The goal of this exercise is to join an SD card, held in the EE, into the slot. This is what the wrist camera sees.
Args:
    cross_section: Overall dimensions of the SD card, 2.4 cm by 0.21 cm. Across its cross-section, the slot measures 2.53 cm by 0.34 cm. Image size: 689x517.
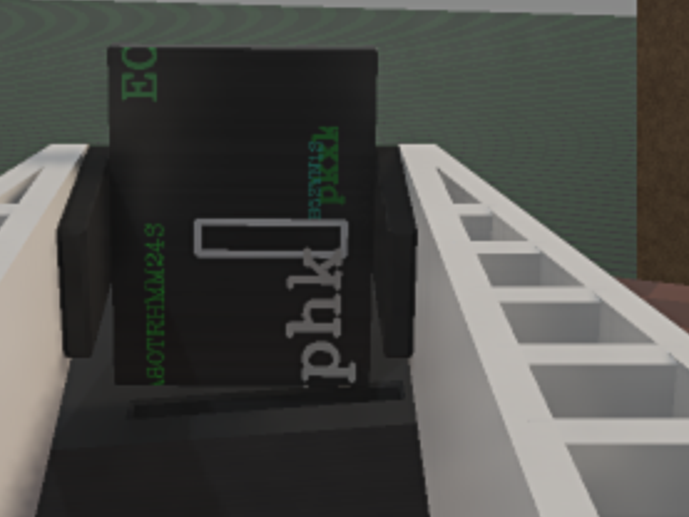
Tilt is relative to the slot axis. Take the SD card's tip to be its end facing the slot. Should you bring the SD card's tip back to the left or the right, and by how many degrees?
The right, 5°
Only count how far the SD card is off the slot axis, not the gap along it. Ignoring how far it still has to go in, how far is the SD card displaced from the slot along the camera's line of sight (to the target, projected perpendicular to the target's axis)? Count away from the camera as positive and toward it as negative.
+1 mm
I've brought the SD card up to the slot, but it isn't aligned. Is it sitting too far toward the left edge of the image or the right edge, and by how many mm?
The left edge, 2 mm
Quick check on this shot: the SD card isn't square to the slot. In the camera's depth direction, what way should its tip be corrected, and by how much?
Away from the camera, 4°
